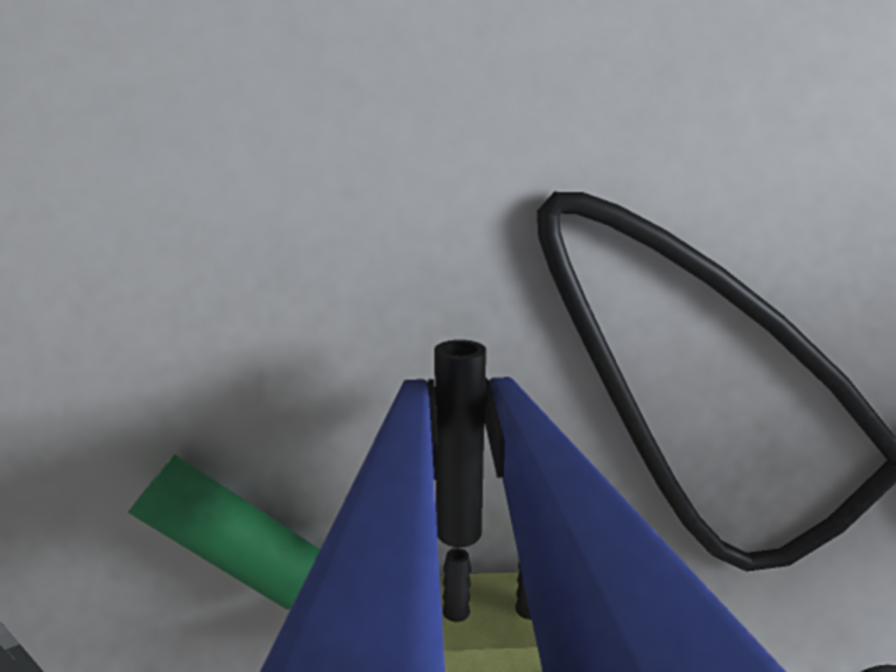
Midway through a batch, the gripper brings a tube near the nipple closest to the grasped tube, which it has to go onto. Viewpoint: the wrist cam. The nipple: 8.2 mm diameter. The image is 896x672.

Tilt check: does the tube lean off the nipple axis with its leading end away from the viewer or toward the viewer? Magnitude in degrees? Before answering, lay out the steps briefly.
Leading end at (458, 532)
50 mm back along its center line: (460, 366)
If it were straight, that would be at (463, 363)
The difference has a component of 3.0 px toward the viewer
At about 1.5 px/mm, that's 3.0 / 1.5 = 2.0 mm
Its rear end leans asin(2.0 / 50) = 2° that way, so its leading end points away from the viewer
Final answer: Away, 2 degrees
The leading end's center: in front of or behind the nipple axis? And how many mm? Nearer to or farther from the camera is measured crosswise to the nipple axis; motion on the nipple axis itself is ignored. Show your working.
Leading end at (458, 532), nipple at (457, 555)
Gap along the axis ≈ 8.6 mm
Pushed straight on, it lands at (458, 558)
Its miss has a component of 3.1 px toward the viewer
Scale that way ≈ 2.41 px/mm
Offset = 3.1 / 2.41 = 1.3 mm
Final answer: In front, 1.3 mm
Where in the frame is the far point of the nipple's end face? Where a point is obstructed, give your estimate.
(457, 547)
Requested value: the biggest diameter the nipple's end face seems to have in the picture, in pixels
23 px
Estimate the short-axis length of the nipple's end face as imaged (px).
15 px
